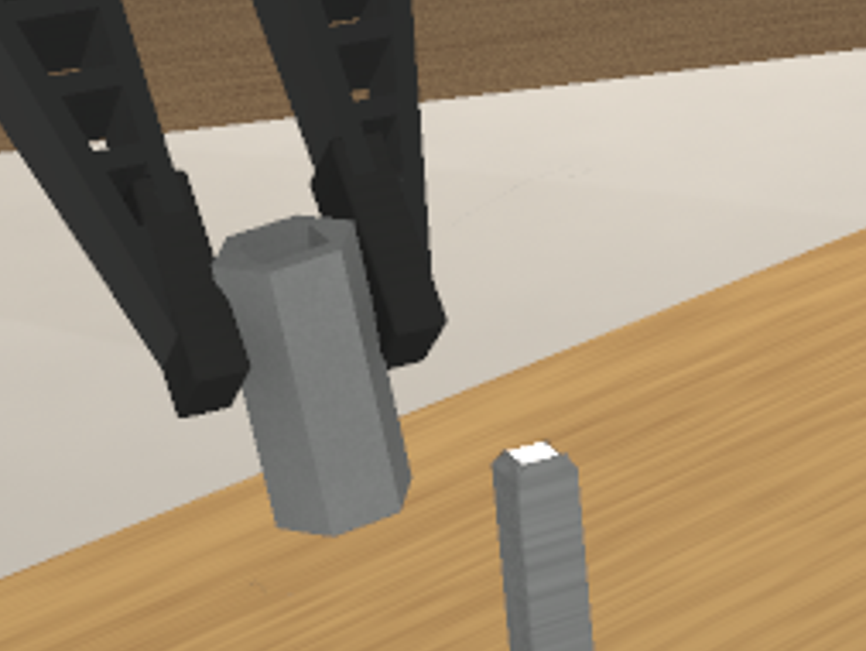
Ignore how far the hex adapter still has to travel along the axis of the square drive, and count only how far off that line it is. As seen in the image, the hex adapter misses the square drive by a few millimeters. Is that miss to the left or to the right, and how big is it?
To the left, 26 mm
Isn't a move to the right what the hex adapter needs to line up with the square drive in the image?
Yes
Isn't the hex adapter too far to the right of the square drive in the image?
No
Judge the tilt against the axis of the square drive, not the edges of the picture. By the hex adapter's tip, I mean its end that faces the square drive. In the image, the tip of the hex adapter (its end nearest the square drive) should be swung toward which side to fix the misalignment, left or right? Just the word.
left
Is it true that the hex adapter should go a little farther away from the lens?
Yes
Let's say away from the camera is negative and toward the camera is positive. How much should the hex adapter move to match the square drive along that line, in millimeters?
-13 mm
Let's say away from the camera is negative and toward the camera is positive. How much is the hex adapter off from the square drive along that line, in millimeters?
+13 mm
